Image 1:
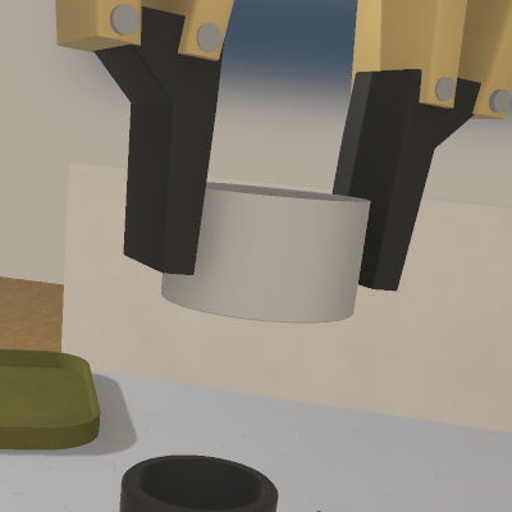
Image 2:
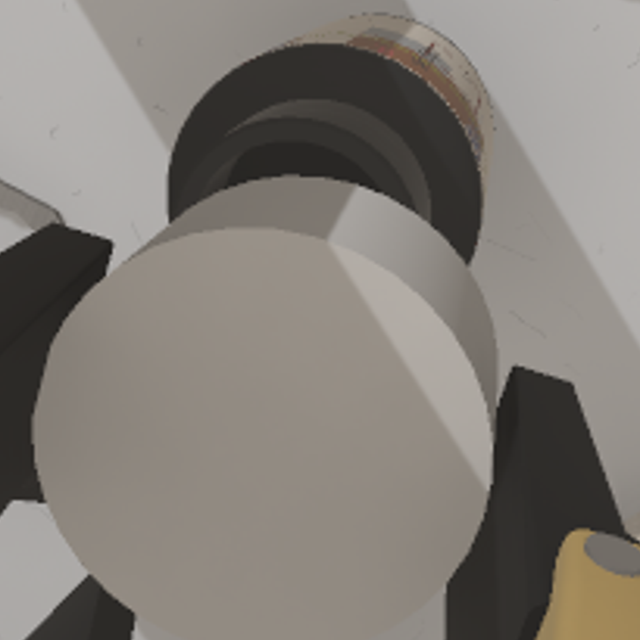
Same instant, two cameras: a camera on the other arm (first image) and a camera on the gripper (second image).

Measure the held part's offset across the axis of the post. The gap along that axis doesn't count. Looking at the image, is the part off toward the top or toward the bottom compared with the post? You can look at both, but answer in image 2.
It's off toward the bottom of the image.
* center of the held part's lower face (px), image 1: (256, 302)
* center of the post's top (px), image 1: (200, 482)
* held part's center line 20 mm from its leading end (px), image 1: (267, 207)
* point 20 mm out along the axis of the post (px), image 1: (208, 398)
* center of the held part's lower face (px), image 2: (305, 364)
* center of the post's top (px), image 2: (294, 243)
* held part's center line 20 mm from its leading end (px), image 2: (267, 437)
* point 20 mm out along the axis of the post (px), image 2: (264, 282)
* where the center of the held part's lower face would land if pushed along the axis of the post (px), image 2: (356, 263)
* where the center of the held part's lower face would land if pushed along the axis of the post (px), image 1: (236, 479)
